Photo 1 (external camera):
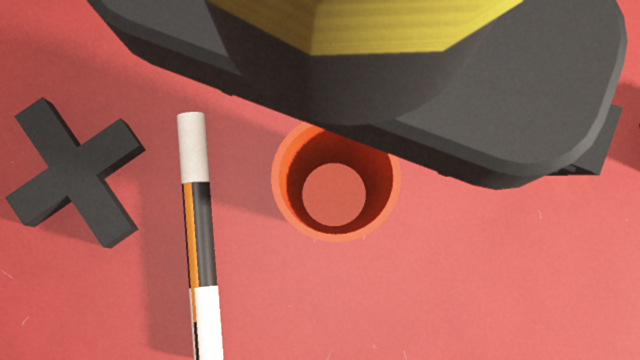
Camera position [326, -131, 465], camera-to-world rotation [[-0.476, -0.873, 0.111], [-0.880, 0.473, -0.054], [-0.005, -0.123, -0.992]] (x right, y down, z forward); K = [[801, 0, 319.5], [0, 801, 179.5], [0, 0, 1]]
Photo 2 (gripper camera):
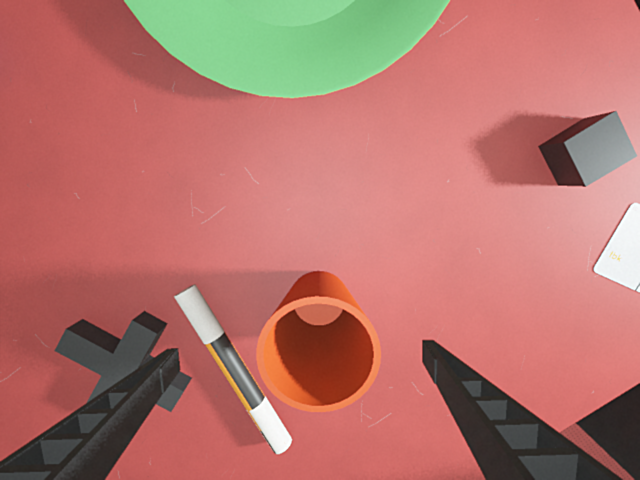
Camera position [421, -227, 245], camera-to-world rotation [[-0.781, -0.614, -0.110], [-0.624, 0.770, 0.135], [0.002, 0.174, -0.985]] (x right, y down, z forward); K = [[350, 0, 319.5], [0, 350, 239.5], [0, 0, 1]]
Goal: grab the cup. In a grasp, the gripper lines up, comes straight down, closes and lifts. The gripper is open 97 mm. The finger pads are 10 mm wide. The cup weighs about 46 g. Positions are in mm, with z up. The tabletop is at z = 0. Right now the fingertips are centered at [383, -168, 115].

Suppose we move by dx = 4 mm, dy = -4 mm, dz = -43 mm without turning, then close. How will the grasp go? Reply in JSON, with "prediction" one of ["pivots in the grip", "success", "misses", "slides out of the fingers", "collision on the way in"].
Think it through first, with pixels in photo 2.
Open fingertips: [209, 307] and [396, 300]
Their height above the table: 72 mm
Way in: clear.
The fingers overlap it by 11 mm from their tips.
They meet a corner or a slope.
That's too steep for friction to hold.
Answer: {"prediction": "slides out of the fingers"}
